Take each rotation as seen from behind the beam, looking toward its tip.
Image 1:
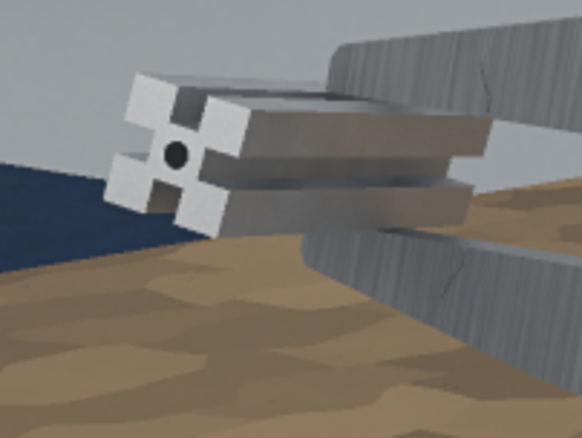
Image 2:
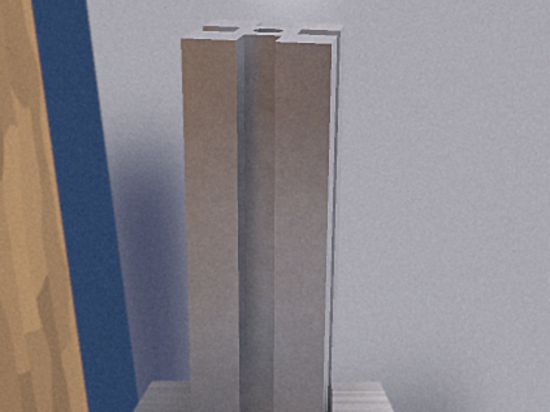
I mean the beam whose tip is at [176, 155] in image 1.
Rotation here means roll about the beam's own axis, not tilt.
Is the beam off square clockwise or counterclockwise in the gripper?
Counterclockwise
